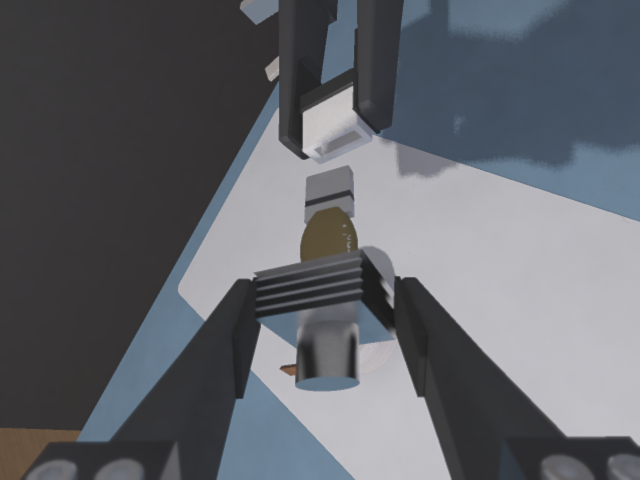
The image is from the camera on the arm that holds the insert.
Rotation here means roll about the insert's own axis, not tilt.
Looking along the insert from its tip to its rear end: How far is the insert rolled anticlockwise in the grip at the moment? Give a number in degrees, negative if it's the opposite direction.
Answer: -24.8

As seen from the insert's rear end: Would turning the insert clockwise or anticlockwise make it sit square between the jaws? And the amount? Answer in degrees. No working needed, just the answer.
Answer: 24.8° clockwise
